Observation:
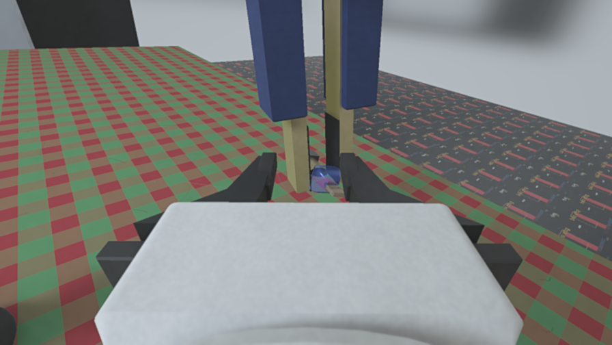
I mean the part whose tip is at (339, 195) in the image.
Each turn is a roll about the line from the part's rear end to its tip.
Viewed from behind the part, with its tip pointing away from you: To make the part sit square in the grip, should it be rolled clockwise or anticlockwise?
clockwise
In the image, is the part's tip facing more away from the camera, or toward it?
toward
